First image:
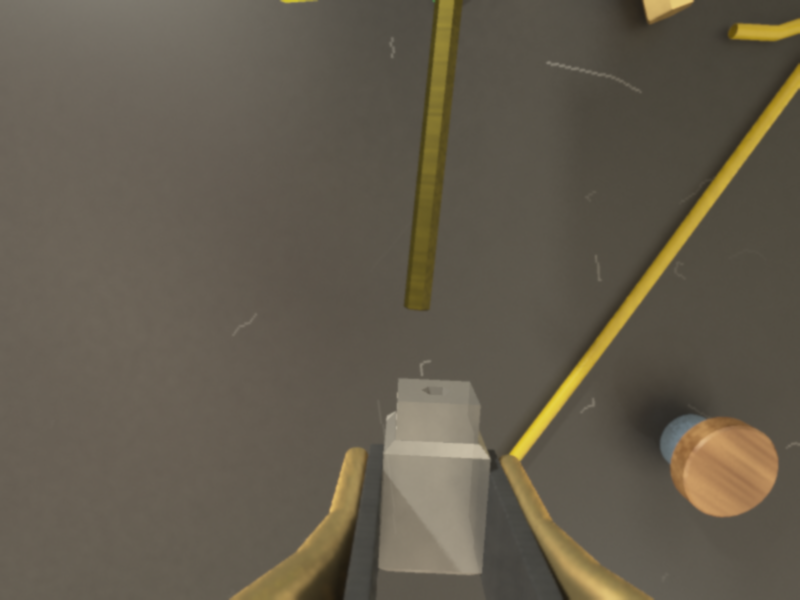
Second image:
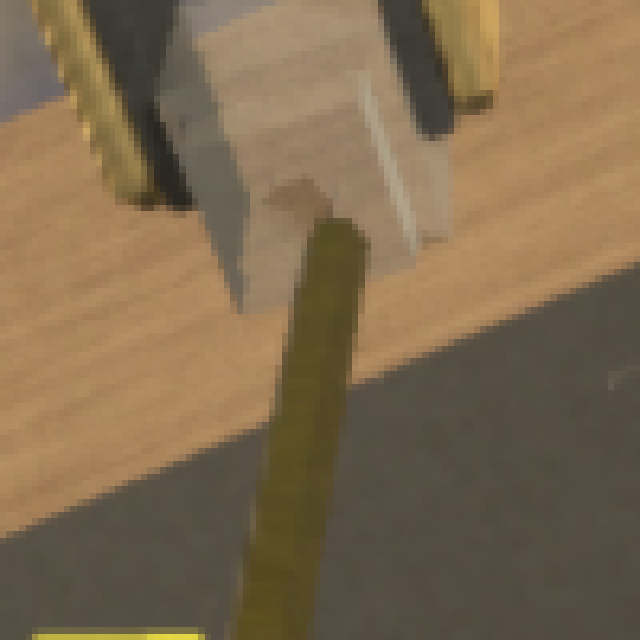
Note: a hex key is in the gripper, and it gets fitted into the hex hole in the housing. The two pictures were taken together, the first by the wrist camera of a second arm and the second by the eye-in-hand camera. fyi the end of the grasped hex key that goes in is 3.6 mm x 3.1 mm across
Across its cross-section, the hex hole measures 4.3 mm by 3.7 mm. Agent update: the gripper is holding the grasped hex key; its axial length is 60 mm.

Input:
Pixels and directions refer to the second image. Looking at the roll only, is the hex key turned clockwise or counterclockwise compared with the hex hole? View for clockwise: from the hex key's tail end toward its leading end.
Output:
clockwise
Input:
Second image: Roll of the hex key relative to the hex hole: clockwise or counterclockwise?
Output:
clockwise
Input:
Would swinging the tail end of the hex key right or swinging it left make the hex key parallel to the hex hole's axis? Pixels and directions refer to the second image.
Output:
right
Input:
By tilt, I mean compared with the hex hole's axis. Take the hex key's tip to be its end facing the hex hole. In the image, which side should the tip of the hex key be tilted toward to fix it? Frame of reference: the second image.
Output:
Left
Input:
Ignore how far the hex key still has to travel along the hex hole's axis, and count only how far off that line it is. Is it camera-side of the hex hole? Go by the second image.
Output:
Yes.
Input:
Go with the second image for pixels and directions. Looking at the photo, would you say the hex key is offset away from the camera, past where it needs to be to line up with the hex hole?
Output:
No
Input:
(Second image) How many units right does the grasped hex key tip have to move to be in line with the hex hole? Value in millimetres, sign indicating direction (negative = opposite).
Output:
-2.3
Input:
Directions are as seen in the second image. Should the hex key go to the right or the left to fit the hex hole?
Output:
It should go to the left.
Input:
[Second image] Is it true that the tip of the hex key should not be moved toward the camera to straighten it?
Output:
Yes
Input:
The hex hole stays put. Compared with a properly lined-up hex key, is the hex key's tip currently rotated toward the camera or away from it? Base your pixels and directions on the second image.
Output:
The tip is rotated 3° toward the camera.
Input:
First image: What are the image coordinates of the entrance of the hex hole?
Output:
[436, 390]
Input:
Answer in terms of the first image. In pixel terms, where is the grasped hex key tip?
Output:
[416, 309]
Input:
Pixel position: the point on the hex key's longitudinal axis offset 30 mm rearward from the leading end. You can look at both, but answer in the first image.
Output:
[440, 76]
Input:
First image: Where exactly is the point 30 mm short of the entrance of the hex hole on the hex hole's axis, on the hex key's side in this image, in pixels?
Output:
[449, 172]
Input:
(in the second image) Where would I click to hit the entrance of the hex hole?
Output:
[298, 212]
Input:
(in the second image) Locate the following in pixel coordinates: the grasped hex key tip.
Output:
[337, 244]
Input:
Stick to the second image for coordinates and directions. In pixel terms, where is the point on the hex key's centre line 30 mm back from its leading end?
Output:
[283, 544]
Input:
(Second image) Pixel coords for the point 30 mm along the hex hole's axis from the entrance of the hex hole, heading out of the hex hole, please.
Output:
[266, 453]
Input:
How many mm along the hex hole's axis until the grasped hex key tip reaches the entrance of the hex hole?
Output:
11.7 mm
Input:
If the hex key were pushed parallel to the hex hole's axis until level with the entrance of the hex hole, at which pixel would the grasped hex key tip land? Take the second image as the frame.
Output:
[345, 162]
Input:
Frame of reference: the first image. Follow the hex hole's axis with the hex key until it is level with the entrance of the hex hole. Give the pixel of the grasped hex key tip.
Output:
[411, 394]
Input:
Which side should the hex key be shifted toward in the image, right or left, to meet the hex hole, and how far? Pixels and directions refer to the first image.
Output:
Right, 3.4 mm
